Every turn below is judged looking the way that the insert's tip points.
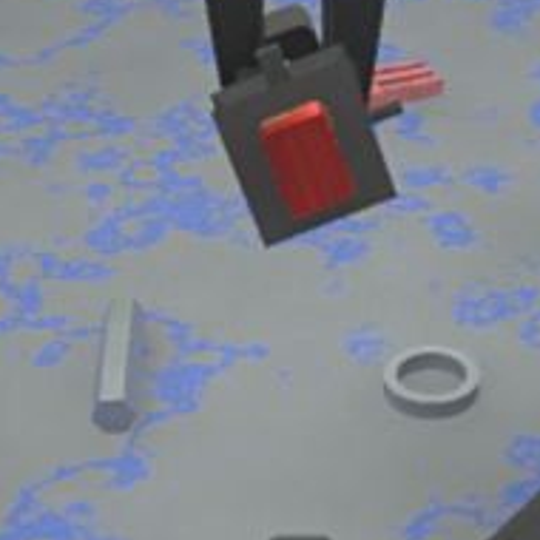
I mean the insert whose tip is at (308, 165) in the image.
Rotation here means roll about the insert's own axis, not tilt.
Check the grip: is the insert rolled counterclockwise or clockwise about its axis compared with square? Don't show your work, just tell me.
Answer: Clockwise
